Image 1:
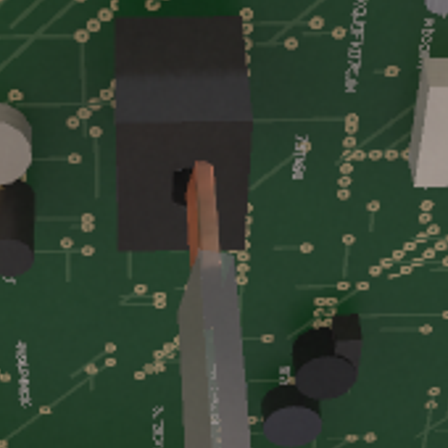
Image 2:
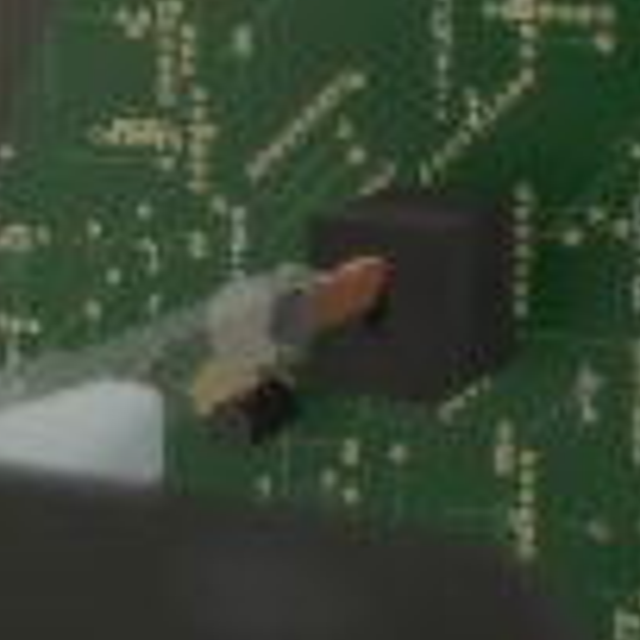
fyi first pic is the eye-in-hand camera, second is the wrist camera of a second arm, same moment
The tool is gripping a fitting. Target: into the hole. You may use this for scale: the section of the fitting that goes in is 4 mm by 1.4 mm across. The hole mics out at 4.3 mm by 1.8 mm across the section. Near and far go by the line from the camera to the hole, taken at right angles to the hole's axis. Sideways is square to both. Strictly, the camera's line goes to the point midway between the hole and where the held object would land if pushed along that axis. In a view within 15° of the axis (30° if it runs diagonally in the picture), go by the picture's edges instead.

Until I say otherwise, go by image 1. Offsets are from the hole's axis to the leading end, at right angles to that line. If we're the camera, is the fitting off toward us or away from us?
toward us
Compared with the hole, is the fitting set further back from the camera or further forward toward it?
Further forward
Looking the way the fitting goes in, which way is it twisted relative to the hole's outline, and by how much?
Clockwise, 13°
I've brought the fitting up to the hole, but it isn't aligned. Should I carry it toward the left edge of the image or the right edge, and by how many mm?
The left edge, 1 mm
